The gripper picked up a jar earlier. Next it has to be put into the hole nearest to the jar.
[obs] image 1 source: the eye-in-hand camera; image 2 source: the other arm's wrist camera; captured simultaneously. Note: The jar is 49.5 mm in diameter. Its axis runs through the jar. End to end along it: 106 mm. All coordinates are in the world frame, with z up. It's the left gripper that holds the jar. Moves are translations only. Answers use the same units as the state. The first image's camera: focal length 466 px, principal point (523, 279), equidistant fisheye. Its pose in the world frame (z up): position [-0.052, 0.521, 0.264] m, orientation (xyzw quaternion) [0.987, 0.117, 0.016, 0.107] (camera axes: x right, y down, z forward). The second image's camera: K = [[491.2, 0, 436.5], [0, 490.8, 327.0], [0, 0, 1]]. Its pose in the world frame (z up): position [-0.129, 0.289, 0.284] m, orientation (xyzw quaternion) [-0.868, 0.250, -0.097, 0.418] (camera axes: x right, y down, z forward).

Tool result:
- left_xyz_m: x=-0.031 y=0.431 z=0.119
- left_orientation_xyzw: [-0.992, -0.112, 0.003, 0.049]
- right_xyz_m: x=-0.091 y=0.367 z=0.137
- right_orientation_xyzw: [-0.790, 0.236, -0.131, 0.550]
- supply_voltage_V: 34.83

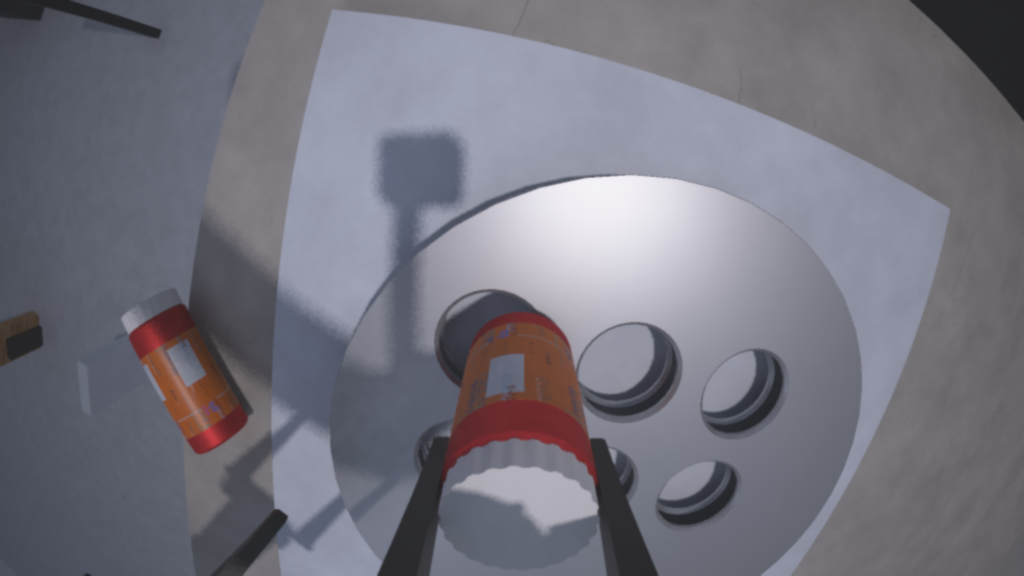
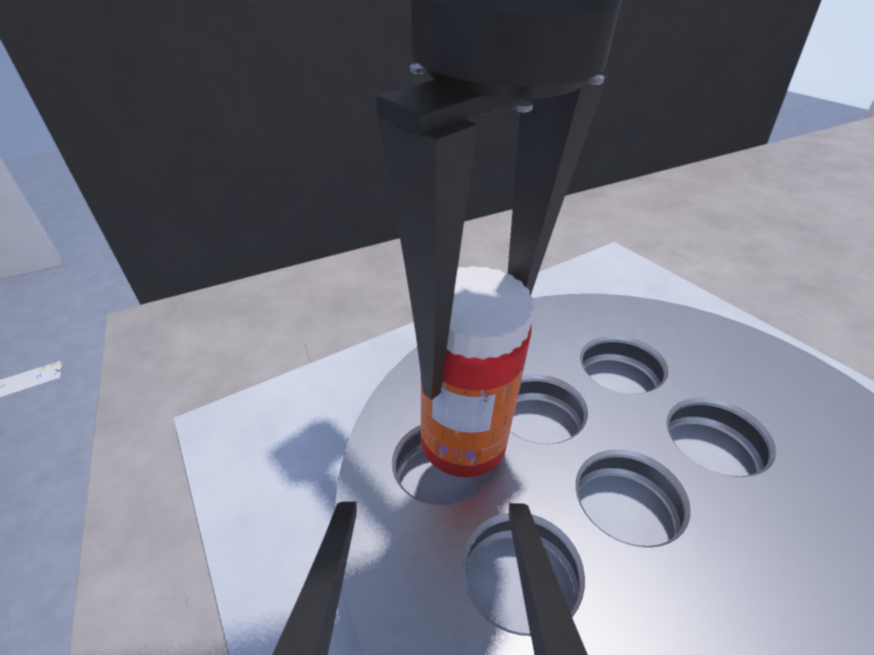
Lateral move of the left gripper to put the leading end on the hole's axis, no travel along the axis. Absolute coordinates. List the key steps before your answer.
Now at x=-0.031 y=0.431 z=0.119
Move by x=-0.015 y=0.000 z=0.000
x: -0.031 - 0.015 = -0.046
y: 0.431 + 0.000 = 0.431
z: 0.119 + 0.000 = 0.119
Answer: x=-0.046 y=0.431 z=0.119

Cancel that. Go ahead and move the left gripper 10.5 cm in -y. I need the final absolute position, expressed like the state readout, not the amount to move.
x=-0.031 y=0.326 z=0.119
